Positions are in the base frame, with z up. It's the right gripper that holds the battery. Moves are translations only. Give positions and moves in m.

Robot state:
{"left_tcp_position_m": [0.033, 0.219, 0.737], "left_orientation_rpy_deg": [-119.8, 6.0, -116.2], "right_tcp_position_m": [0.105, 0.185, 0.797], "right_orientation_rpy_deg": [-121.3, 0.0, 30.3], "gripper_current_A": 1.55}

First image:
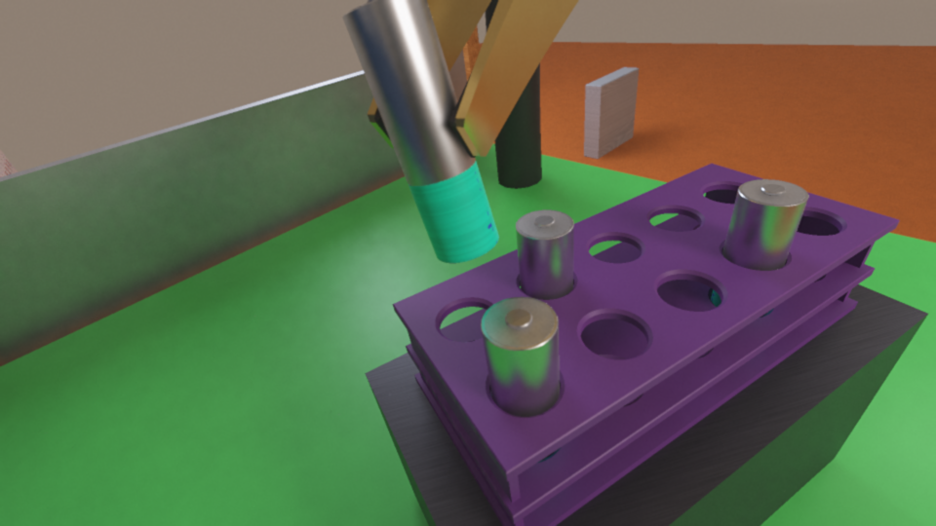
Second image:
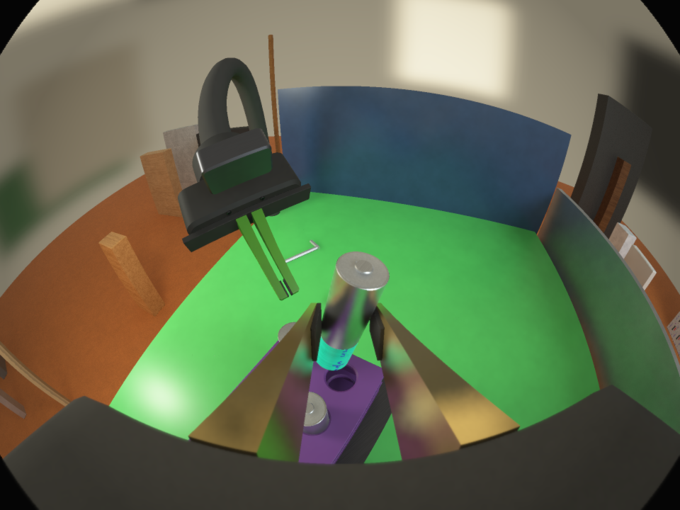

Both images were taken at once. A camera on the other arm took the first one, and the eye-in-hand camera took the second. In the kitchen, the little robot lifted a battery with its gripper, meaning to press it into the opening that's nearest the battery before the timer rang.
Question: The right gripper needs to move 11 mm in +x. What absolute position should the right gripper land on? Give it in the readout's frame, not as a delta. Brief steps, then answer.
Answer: Now at [0.105, 0.185, 0.797]
Move by [0.011, 0.000, 0.000]
x: 0.105 + 0.011 = 0.116
y: 0.185 + 0.000 = 0.185
z: 0.797 + 0.000 = 0.797
So: [0.116, 0.185, 0.797]
